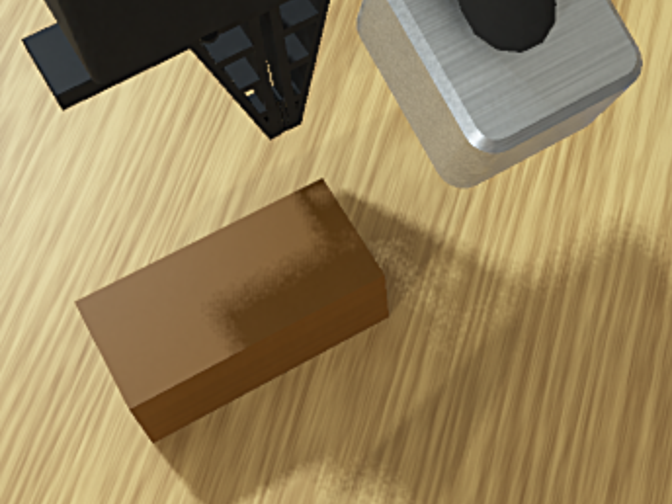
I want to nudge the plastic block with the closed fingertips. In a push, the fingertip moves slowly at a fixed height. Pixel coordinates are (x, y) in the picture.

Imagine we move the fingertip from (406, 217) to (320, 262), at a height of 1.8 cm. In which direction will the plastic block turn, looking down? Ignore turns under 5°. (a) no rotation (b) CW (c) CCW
a

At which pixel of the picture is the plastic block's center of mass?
(238, 309)

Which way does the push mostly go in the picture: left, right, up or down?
left
